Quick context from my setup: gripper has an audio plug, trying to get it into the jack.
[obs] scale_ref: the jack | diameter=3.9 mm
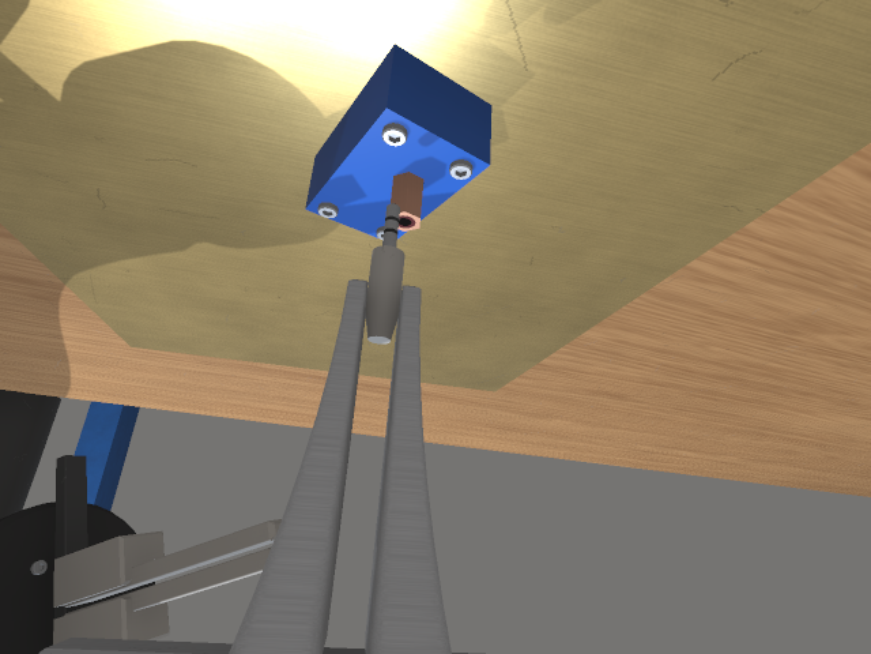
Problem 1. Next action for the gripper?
Shift the audio plug 3.3 mm right and 8.8 mm to the far side. Then push it straight in.
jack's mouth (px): [404, 221]
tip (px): [393, 206]
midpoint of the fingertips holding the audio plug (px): [384, 294]
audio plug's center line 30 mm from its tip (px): [382, 314]
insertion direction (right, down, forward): [0.06, -0.93, 0.37]
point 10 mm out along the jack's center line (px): [401, 253]
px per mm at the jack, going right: 3.7
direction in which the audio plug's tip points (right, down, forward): [0.06, -0.93, 0.37]
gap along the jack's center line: 1.4 mm
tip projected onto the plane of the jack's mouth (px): [394, 201]
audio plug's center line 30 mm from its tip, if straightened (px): [381, 314]
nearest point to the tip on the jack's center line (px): [404, 226]
